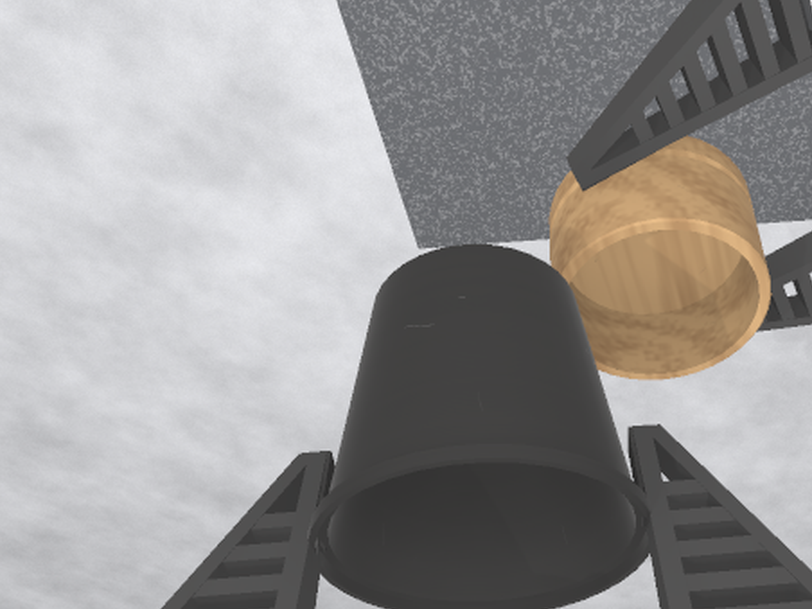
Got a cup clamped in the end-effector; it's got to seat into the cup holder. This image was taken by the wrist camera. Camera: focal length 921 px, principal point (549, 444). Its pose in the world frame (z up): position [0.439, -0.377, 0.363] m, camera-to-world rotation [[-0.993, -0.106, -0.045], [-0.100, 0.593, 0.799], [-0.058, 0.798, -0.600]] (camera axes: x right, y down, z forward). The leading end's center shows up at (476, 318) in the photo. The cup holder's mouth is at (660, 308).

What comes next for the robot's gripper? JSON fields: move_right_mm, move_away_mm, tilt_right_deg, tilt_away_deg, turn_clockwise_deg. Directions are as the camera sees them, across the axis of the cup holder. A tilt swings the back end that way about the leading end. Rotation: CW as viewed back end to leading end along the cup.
{"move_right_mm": 32.1, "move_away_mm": 12.6, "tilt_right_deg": -3, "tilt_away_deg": -5, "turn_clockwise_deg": 0}
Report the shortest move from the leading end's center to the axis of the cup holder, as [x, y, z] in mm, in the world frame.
[-33.5, 7.5, -2.2]
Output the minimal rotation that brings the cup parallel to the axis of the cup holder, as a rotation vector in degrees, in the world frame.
[4, 4, 0]
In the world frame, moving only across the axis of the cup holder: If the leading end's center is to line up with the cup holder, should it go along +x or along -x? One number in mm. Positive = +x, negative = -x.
-33.5
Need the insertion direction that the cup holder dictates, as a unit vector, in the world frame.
[0.07, 0.03, -1.00]
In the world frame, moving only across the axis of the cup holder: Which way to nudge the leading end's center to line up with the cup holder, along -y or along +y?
+y
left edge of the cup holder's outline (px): (563, 312)
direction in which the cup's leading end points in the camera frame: [-0.07, -0.83, 0.55]
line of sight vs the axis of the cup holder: 44.0°
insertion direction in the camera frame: [-0.02, -0.79, 0.62]
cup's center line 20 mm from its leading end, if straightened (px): (471, 411)
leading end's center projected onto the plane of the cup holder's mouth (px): (478, 264)
